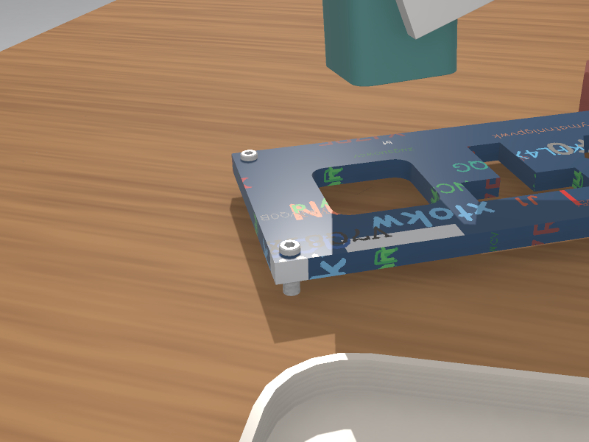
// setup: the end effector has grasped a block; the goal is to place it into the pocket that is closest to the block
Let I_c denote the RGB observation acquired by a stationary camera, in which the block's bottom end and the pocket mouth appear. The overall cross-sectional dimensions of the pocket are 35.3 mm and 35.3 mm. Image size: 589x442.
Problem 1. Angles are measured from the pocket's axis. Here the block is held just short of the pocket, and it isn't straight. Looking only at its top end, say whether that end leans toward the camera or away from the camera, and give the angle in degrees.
Away from the camera, 3°
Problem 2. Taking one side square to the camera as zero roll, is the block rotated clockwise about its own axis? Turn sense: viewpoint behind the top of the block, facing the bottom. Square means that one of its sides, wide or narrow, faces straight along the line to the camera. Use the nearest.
No
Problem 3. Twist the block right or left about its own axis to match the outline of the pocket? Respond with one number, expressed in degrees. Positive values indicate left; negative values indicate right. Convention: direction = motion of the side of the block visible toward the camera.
3
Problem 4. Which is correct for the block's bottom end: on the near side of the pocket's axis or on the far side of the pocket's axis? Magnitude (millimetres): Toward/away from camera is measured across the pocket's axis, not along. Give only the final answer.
Far side, 15.5 mm
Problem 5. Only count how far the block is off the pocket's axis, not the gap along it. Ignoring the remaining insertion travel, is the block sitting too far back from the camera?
Yes.
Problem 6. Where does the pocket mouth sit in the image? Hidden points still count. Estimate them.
(373, 185)
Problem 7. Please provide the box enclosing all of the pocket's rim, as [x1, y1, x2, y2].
[308, 157, 446, 217]
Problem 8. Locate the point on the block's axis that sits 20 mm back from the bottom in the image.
(387, 4)
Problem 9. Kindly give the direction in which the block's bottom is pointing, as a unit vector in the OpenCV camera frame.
[0.07, 0.90, 0.42]
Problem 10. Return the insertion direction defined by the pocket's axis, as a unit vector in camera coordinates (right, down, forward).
[0.03, 0.88, 0.48]
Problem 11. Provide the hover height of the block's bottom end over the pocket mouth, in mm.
34.1 mm
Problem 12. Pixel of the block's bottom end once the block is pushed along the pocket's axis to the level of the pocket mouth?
(386, 165)
